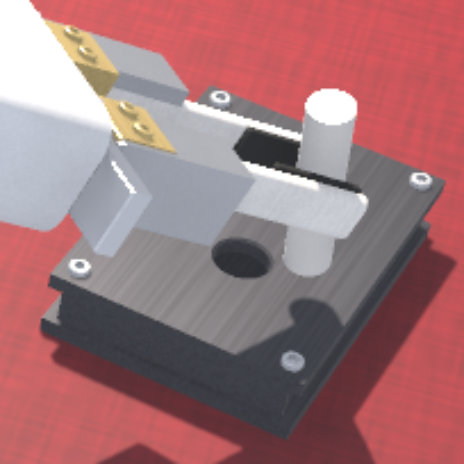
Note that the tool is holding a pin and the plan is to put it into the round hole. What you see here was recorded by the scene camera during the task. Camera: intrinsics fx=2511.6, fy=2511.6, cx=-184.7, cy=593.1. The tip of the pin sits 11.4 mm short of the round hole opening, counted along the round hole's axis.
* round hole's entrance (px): (242, 258)
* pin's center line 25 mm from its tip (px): (318, 188)
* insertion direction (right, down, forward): [-0.08, 0.67, 0.74]
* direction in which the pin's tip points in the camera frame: [0.05, 0.59, 0.80]
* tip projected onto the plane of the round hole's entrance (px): (297, 293)
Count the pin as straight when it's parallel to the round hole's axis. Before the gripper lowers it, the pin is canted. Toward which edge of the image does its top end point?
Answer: Left
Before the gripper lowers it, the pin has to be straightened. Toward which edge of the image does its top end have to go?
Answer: Right
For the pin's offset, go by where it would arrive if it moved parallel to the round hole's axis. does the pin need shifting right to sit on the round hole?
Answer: no
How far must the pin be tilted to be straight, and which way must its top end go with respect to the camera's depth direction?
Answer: 7.5 degrees, top end away from the camera
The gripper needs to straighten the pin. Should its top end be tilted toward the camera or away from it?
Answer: away
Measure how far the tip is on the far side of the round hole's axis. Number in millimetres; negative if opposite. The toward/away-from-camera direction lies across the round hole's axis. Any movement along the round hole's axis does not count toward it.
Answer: -8.3
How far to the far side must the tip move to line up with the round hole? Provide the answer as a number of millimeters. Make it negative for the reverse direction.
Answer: 8.3
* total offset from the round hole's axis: 18.0 mm
